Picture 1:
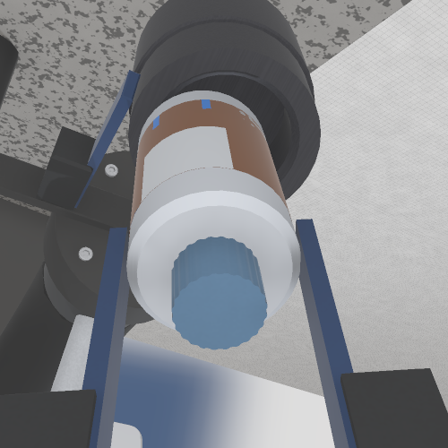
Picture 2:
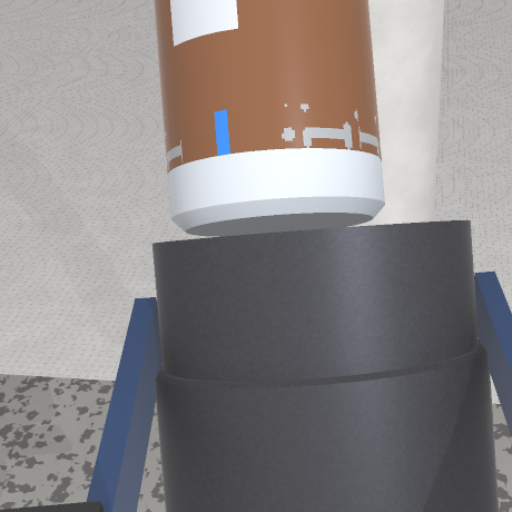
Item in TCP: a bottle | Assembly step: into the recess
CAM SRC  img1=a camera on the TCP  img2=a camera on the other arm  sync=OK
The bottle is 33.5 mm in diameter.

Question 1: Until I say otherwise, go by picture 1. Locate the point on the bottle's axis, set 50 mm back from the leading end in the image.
(213, 249)
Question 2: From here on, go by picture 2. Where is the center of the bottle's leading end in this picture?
(280, 225)
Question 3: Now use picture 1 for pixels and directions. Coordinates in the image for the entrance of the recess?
(225, 141)
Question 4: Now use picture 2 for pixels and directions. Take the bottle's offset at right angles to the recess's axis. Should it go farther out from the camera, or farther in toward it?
Farther out from the camera, 3.8 mm.
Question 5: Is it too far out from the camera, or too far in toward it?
Too far in toward the camera, 3.8 mm.
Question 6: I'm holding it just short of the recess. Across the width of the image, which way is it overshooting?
To the left.
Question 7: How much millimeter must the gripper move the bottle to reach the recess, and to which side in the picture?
5.0 mm to the right
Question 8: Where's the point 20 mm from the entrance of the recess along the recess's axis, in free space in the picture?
(303, 108)
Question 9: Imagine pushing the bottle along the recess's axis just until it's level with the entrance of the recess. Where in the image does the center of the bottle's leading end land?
(281, 234)
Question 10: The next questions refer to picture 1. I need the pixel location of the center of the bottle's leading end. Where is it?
(202, 149)
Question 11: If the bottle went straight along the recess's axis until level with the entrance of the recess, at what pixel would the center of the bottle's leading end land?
(202, 146)
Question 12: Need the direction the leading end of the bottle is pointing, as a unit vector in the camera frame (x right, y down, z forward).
[-0.12, -0.51, 0.85]
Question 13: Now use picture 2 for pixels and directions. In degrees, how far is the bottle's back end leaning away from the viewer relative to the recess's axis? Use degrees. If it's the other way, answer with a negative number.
5
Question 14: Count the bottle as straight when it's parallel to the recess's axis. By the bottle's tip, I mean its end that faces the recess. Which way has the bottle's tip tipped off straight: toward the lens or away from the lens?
Toward the lens, by 5°.
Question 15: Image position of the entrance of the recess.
(312, 232)
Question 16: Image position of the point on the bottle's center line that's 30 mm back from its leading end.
(265, 37)
